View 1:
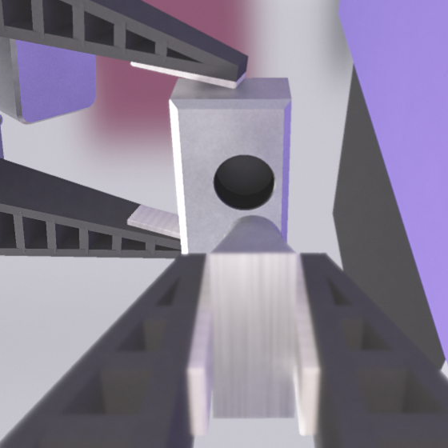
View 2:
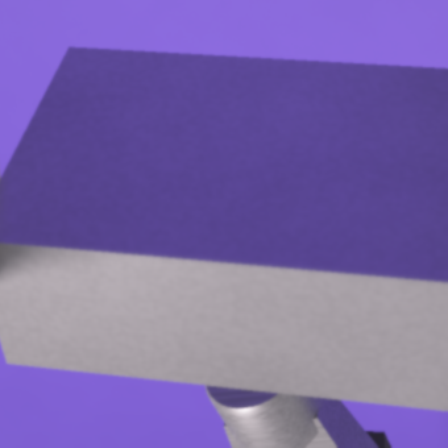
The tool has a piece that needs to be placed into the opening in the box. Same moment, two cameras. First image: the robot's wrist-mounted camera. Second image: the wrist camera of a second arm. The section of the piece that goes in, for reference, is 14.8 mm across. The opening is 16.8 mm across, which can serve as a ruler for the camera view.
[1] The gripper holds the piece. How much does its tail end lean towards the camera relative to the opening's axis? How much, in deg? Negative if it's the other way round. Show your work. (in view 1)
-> If it were straight, the piece would be seen about 33° from end-on
It's seen about 14° from end-on
Its tail end leans 33 - 14 = 19° nearer to the camera, so its leading end points further from the camera
Final answer: +19
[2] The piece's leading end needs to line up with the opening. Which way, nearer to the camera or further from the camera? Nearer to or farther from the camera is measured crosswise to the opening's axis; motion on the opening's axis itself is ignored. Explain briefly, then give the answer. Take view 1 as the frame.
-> View 1: leading end at [253, 244], opening at [244, 183]
View 2: leading end at [251, 364], opening at [274, 260]
Let g be the gap along the axis, d the offset away from view 1's camera, and s the offset to the right in view 1
s ≈ 2.5 mm
In view 1 it looks 14.7 mm out along the axis: 0.45 g + 0.89 d - 0.02 s = 14.7
In view 2 it looks 14.2 mm out along the axis: 0.66 g - 0.09 d - 0.75 s = 14.2
Solving: g = 24.9 mm, d = 4.0 mm
Final answer: Nearer
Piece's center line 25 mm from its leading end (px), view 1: [253, 275]
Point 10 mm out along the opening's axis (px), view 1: [243, 200]
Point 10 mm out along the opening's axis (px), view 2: [275, 313]
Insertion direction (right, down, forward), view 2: [-0.04, -0.81, -0.59]
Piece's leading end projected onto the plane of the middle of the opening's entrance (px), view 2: [244, 242]
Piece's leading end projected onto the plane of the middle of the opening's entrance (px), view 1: [253, 196]
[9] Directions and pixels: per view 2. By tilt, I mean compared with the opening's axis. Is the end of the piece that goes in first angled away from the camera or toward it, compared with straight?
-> away
